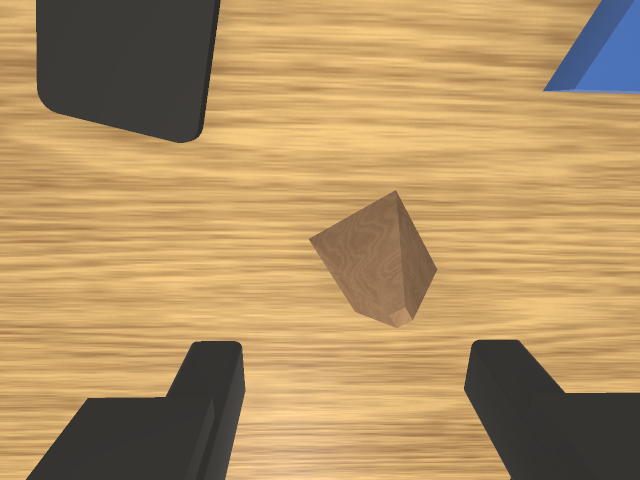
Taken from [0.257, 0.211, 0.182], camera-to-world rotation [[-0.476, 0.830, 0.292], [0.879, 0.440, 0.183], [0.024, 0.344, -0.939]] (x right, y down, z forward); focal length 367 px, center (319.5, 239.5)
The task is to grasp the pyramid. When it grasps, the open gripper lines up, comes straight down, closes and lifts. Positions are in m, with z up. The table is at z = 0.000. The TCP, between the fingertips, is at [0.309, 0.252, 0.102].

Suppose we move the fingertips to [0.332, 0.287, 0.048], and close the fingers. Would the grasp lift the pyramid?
No.
